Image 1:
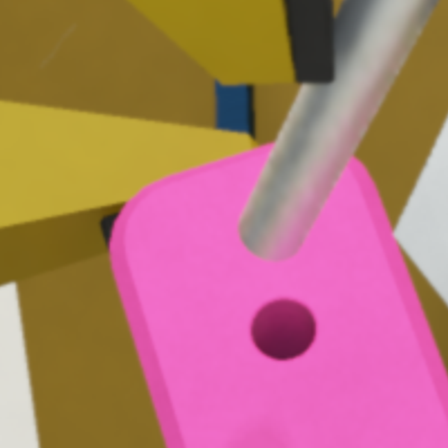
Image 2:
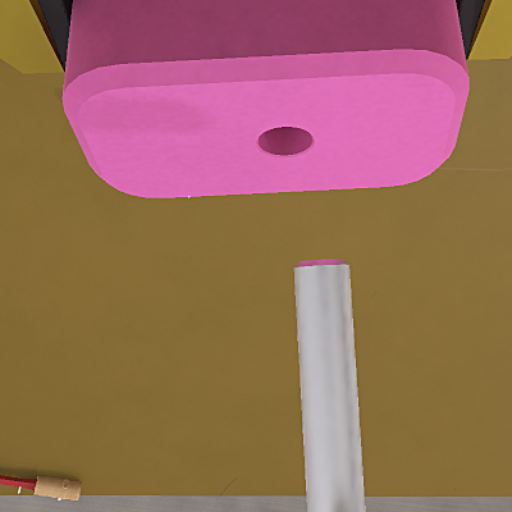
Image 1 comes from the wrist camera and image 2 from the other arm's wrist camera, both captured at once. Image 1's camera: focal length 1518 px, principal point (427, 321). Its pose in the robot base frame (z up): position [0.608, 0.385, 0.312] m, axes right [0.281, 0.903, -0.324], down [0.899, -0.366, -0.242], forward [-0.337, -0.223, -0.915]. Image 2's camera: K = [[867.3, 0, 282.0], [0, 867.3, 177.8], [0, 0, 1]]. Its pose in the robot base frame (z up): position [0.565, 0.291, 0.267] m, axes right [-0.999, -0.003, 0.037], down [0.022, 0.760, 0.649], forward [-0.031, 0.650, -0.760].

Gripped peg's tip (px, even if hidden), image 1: (268, 235)
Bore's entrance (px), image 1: (283, 328)
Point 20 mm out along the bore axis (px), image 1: (259, 232)
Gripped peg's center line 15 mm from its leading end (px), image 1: (323, 128)
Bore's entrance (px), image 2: (285, 142)
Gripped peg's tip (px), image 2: (321, 260)
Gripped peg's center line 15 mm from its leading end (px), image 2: (331, 424)
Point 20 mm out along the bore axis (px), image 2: (293, 333)
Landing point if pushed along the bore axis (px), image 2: (314, 145)
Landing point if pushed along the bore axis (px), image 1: (282, 295)
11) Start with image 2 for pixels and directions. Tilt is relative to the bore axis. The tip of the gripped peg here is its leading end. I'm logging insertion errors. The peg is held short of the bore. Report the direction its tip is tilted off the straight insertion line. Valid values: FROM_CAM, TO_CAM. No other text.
TO_CAM
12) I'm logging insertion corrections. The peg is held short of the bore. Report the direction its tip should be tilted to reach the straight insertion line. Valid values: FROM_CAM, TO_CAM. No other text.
FROM_CAM
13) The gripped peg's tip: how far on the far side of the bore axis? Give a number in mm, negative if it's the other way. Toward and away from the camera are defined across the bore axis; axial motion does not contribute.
1
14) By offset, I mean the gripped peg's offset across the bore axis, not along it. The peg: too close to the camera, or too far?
Too far
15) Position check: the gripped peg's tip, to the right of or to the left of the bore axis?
Right
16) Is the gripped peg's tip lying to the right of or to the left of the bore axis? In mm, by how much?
3 mm right
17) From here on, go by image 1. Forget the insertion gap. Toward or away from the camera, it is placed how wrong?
Too far away from the camera
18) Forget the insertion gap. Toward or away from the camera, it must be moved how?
Toward the camera
